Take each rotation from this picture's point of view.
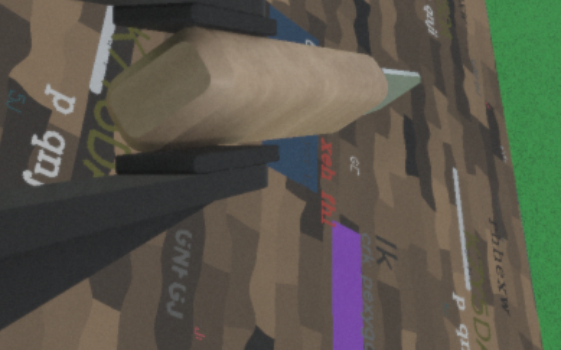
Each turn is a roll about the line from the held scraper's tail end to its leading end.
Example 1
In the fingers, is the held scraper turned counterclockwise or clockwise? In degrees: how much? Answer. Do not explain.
counterclockwise, 31.4°

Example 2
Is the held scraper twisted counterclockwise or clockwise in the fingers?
counterclockwise
